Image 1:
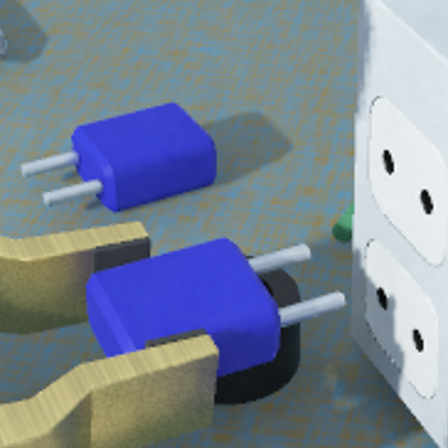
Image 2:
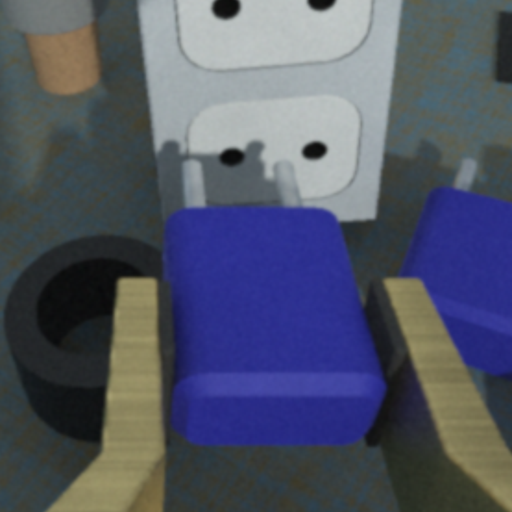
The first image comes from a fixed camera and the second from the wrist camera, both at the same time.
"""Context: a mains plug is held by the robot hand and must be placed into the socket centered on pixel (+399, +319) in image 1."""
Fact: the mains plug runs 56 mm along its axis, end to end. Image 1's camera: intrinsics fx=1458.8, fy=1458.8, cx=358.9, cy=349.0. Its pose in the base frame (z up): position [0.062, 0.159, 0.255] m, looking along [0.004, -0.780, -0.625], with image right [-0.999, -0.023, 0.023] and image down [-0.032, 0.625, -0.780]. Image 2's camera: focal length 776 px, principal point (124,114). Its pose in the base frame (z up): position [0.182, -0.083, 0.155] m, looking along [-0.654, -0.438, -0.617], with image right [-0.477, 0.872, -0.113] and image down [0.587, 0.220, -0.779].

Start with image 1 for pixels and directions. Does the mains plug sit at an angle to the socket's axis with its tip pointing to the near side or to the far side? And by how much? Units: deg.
0°
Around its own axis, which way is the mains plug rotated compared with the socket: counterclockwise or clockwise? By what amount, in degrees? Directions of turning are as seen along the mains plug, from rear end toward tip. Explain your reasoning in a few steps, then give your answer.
Across its tip, its midline runs from (304,246) to (346,305)
Matched to the socket, that would run from (304,250) to (346,300)
So it's rolled about 7° clockwise
Answer: 7° clockwise
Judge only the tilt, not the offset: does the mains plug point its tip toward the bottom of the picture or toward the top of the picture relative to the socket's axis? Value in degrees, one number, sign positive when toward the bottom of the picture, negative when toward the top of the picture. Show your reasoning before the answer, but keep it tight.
Tip at (325,275)
50 mm back along its center line: (132,332)
If it were straight, that would be at (130,327)
The difference has a component of 4.5 px toward the bottom of the picture
At about 4.31 px/mm, that's 4.5 / 4.31 = 1.0 mm
Its rear end leans asin(1.0 / 50) = 1° that way, so its tip points toward the top of the picture
Answer: -1
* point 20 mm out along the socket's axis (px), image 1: (327,340)
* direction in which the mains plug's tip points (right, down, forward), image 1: [0.89, -0.28, 0.36]
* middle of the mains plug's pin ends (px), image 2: (236,165)
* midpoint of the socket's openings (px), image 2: (273,154)
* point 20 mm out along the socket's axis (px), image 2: (285,216)
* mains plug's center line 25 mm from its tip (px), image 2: (251,260)
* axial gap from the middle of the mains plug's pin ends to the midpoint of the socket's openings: 16.1 mm
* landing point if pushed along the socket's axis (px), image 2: (229,117)
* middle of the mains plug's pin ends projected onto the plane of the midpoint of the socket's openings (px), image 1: (383,259)
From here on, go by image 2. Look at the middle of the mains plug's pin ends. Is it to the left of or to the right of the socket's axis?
left
